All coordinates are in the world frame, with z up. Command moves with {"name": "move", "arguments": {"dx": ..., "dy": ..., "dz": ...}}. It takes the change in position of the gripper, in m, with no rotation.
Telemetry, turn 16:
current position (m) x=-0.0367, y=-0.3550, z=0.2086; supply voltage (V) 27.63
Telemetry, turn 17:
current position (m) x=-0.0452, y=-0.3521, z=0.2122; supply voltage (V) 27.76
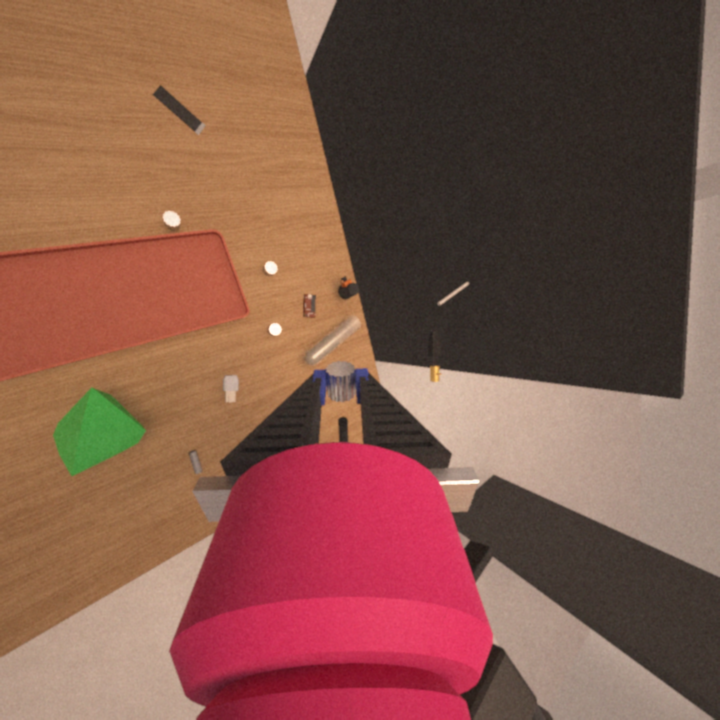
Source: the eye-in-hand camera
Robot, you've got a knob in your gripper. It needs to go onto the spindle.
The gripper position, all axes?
x=-0.0452, y=-0.3521, z=0.2122
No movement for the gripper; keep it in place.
{"name": "move", "arguments": {"dx": 0.0000, "dy": 0.0000, "dz": 0.0000}}
